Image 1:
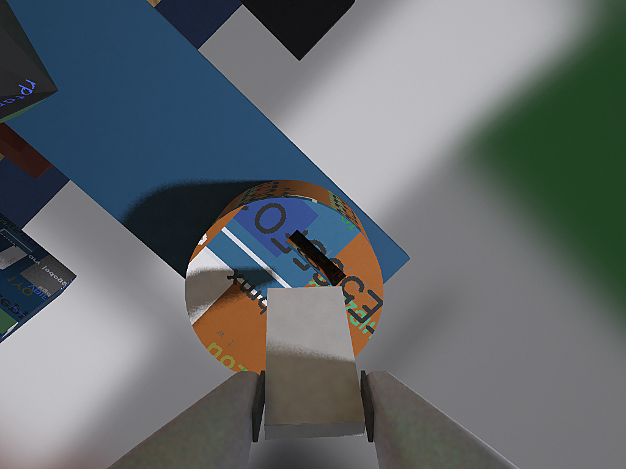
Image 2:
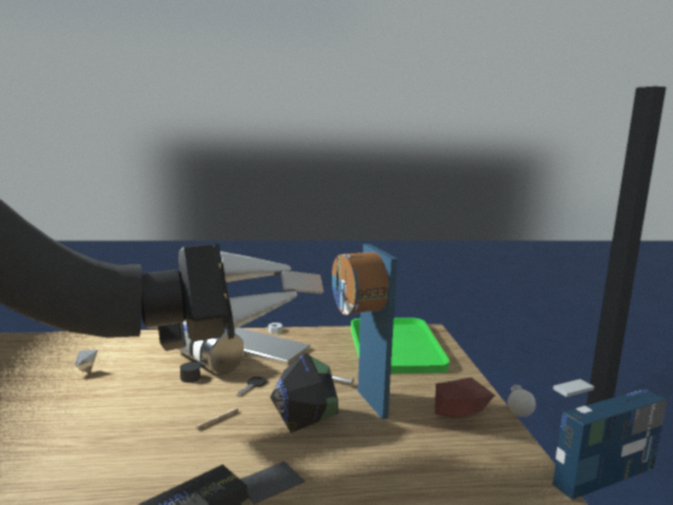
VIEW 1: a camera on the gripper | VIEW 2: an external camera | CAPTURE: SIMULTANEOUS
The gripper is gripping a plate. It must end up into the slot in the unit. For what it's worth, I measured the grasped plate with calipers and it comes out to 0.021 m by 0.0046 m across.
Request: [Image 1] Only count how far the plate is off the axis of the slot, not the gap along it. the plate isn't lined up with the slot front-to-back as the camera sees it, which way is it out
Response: back, away from the camera
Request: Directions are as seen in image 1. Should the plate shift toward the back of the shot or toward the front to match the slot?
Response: Toward the front
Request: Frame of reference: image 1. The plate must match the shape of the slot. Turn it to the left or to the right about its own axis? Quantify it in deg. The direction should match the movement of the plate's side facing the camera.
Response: 44° right
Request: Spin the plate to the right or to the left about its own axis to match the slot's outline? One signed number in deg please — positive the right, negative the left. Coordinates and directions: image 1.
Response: +44
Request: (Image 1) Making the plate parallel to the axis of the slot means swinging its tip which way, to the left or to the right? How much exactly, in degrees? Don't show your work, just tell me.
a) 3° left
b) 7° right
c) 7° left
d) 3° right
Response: d
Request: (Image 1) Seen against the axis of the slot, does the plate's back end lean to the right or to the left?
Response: Right
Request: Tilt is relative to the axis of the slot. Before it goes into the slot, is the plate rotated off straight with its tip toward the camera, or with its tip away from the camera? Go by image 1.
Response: It's rotated with its tip toward the camera.
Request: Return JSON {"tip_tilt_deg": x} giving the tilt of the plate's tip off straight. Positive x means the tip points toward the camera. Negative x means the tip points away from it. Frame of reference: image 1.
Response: {"tip_tilt_deg": 17}
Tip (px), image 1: (304, 293)
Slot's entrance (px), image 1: (315, 259)
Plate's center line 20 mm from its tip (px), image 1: (308, 341)
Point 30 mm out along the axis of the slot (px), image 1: (317, 291)
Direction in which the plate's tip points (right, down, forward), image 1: [-0.06, -0.51, 0.86]
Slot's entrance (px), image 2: (337, 281)
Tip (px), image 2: (320, 284)
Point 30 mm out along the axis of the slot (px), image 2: (312, 283)
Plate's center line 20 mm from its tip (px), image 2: (305, 282)
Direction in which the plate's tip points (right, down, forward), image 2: [0.82, 0.12, 0.56]
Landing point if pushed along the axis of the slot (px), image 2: (339, 282)
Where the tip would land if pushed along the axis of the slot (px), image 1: (304, 269)
